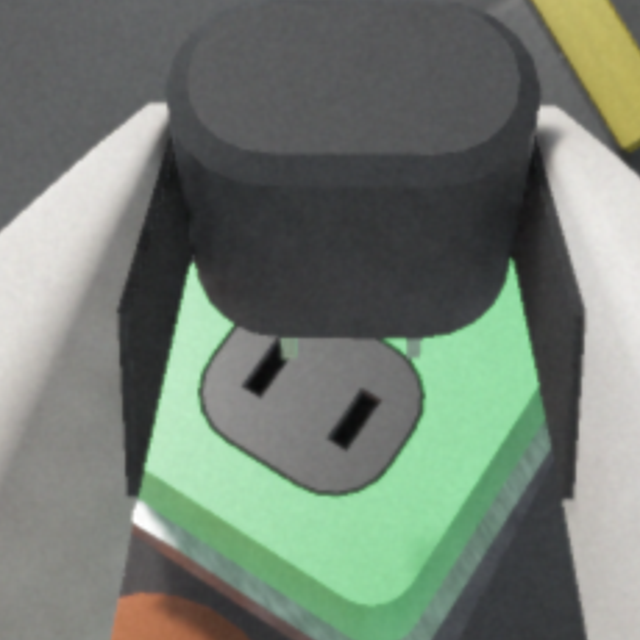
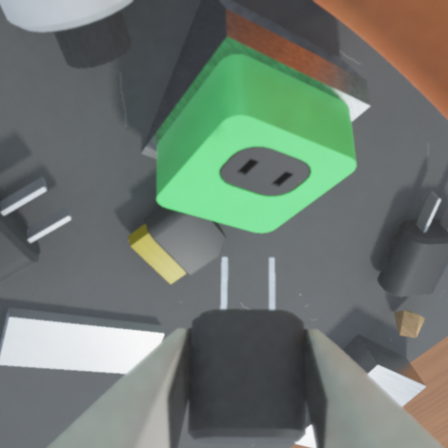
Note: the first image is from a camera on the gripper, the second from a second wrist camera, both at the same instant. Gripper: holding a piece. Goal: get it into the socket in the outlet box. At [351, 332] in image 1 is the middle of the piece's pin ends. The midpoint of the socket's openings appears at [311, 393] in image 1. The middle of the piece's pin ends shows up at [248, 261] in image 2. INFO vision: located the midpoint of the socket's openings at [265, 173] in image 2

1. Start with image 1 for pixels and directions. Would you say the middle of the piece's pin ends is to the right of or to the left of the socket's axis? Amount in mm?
Right, 6 mm
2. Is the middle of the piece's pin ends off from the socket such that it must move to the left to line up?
Yes
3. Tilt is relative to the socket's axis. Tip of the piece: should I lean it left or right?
Right.
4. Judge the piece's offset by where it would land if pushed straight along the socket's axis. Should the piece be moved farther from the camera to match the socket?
Yes
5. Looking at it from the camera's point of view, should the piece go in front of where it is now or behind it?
behind
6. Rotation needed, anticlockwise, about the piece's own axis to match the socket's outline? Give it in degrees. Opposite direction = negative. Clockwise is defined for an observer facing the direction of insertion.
-33
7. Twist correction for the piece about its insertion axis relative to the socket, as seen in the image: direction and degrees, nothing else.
clockwise 33°
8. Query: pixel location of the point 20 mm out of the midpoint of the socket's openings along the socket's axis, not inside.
[298, 326]
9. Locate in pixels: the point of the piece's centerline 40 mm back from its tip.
[353, 136]
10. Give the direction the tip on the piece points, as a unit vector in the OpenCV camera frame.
[0.00, 0.51, 0.86]
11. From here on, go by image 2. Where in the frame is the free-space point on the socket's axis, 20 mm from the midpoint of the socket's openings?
[268, 232]
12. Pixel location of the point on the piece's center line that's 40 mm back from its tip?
[247, 405]
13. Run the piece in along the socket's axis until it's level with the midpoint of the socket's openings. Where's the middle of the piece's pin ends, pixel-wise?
[243, 162]
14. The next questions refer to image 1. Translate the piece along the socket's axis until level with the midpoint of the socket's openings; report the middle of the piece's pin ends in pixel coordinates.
[364, 438]
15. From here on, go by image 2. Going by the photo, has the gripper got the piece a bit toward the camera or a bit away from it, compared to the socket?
A bit toward the camera, 6 mm.
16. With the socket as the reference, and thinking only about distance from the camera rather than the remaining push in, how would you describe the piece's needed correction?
Further from the camera
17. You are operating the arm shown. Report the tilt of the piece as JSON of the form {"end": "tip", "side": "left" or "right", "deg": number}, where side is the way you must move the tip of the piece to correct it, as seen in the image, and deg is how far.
{"end": "tip", "side": "left", "deg": 3}
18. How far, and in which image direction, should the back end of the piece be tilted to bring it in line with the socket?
3° to the right
